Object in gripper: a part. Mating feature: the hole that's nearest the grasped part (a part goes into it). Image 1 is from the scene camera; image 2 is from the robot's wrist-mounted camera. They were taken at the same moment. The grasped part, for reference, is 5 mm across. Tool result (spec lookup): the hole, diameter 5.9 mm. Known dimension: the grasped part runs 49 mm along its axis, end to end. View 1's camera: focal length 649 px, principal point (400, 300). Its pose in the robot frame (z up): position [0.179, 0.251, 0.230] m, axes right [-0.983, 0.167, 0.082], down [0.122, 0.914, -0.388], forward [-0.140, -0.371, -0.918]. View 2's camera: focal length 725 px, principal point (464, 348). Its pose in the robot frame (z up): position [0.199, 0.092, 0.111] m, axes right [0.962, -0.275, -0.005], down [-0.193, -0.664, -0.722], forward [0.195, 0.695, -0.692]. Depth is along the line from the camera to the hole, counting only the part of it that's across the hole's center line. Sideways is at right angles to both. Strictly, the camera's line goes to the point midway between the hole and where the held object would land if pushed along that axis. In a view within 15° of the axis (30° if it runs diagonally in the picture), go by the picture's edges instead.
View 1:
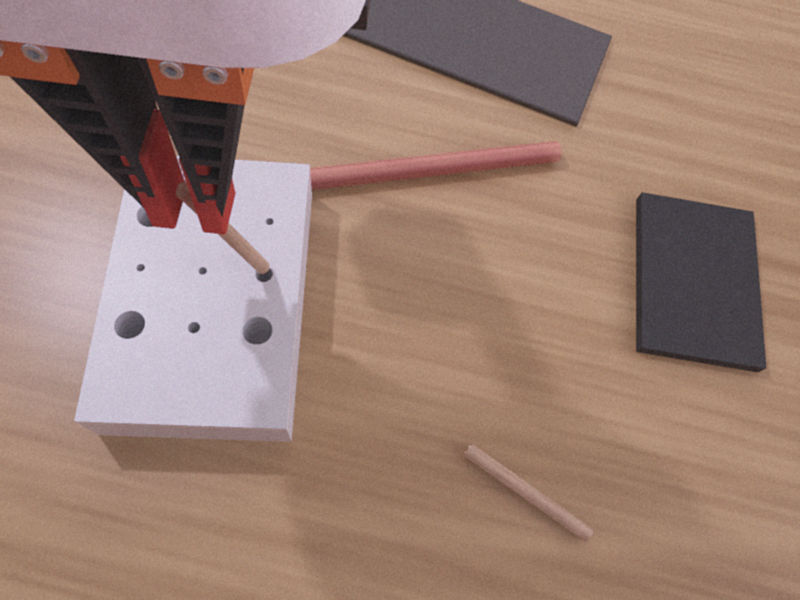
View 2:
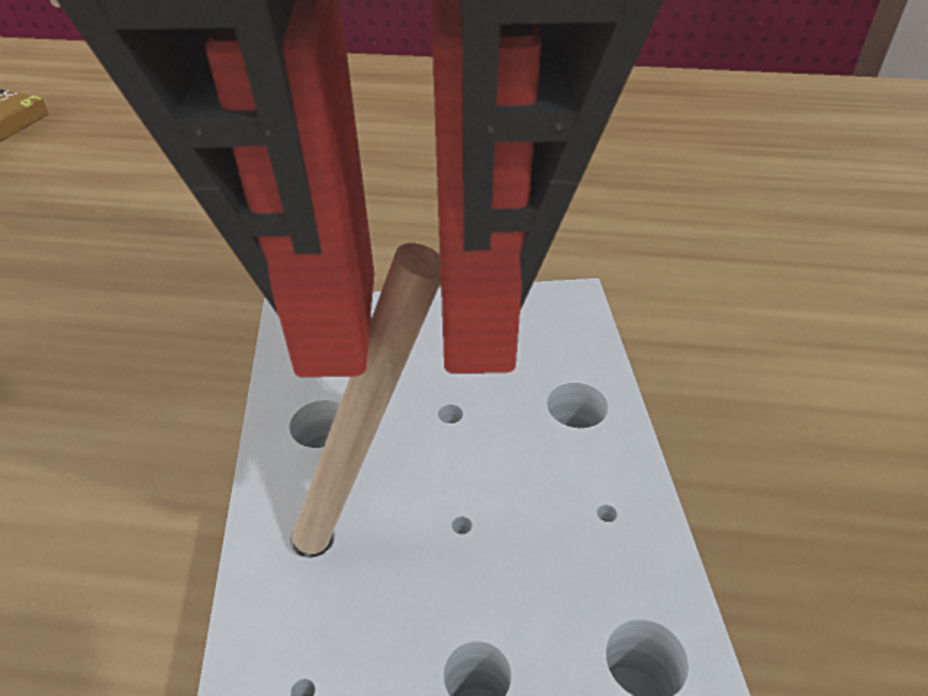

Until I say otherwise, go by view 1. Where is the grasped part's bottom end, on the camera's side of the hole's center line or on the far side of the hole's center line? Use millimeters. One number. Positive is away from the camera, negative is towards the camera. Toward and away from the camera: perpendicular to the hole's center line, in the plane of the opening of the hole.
1.4
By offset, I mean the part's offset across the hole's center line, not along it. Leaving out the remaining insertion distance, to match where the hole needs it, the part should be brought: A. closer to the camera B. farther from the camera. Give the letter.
A
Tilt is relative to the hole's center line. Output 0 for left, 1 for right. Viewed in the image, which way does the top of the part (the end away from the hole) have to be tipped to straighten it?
1
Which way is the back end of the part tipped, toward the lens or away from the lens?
Away from the lens
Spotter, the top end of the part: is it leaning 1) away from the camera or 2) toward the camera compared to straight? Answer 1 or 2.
1
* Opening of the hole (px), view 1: (263, 274)
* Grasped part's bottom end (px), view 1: (263, 267)
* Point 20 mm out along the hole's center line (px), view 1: (256, 247)
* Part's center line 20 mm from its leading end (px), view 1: (234, 239)
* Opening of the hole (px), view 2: (313, 537)
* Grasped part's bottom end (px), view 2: (310, 537)
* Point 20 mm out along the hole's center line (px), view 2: (288, 448)
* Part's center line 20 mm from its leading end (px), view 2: (345, 449)
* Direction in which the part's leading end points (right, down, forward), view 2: [-0.34, 0.69, 0.64]
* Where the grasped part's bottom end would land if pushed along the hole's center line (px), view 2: (313, 546)
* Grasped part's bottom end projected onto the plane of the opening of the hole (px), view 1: (263, 270)
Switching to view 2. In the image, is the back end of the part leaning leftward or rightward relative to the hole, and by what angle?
Rightward, 19°
